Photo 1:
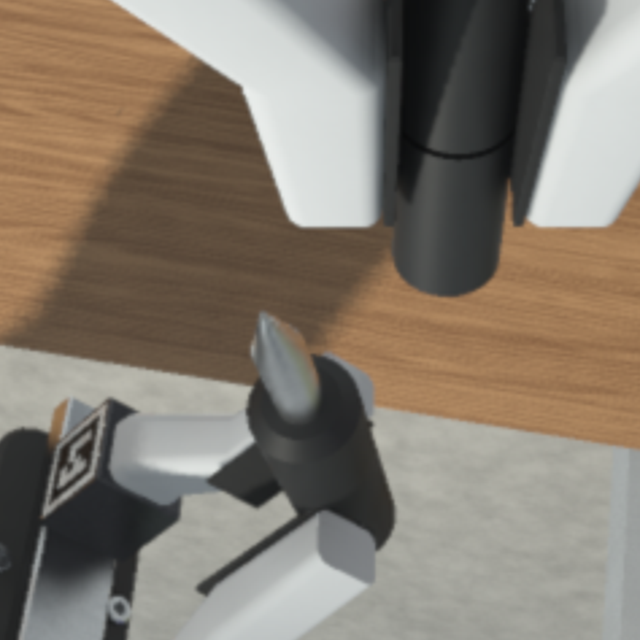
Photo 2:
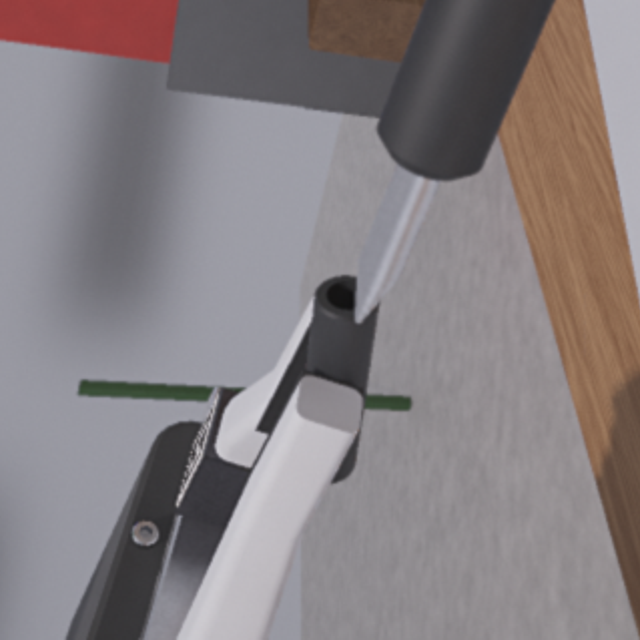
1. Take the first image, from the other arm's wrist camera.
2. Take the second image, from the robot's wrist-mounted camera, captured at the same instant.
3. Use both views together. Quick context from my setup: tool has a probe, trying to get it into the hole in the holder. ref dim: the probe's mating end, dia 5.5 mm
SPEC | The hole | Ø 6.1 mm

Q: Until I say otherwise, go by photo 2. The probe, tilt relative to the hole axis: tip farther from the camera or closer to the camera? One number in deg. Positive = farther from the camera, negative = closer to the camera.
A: -6
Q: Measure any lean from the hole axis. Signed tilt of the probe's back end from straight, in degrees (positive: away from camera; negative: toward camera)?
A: +6°
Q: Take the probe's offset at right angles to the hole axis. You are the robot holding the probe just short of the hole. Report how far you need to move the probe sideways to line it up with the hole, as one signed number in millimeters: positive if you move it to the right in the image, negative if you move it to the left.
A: -1.8 mm
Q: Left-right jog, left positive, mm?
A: 1.8 mm
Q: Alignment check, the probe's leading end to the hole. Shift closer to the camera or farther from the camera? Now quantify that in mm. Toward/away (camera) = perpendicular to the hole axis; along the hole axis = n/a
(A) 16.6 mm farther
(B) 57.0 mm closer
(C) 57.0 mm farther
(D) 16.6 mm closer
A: A
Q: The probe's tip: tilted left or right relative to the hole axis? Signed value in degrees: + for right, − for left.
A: -12
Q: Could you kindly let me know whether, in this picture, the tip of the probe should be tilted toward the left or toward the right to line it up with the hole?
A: The tip should be tilted toward the right.
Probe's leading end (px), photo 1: (263, 315)
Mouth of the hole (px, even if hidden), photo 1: (445, 257)
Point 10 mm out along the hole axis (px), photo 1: (440, 325)
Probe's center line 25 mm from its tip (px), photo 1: (303, 407)
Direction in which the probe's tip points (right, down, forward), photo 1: [-0.11, -0.43, -0.89]
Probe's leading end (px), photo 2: (358, 320)
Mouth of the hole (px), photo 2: (347, 295)
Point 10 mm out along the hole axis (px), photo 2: (355, 238)
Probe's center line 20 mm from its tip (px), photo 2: (414, 182)
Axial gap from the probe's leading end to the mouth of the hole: 10.8 mm
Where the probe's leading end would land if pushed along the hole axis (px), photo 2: (348, 386)
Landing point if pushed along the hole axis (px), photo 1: (256, 241)
